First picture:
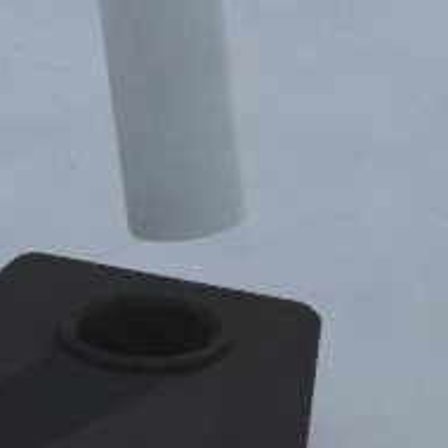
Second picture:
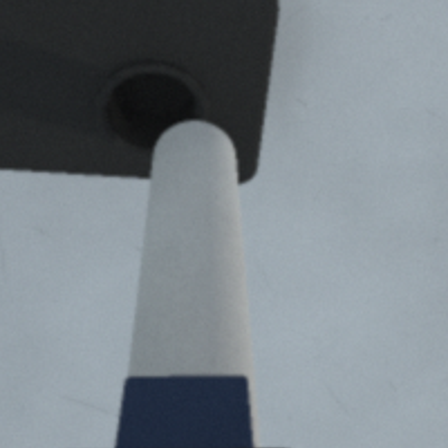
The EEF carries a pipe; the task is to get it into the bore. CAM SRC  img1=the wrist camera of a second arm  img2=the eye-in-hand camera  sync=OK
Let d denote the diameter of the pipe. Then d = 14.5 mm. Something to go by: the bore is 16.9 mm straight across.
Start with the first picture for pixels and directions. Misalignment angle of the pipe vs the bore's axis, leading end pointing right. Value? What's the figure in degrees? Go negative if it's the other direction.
+11.1

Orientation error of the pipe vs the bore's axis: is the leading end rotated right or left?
Right

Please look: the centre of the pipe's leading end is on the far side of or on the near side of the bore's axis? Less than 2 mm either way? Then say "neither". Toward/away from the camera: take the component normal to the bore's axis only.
Far side

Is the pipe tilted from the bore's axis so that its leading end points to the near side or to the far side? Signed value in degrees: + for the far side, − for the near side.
-2.6

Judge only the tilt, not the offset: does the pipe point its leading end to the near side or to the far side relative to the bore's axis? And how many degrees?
Near side, 2.6°
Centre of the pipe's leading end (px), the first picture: [187, 221]
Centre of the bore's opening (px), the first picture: [144, 325]
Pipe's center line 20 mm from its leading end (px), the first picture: [168, 56]
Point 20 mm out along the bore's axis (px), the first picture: [156, 166]
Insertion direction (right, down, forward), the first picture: [-0.01, 0.84, 0.55]
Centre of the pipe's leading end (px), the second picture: [194, 159]
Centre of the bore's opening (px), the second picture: [152, 114]
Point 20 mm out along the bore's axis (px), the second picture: [147, 179]
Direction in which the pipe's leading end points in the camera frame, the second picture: [0.00, -0.30, 0.96]
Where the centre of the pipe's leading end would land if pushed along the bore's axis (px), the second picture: [194, 124]
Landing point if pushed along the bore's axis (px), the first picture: [181, 305]

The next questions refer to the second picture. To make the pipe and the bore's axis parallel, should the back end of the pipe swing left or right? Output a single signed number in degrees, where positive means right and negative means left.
+0.8
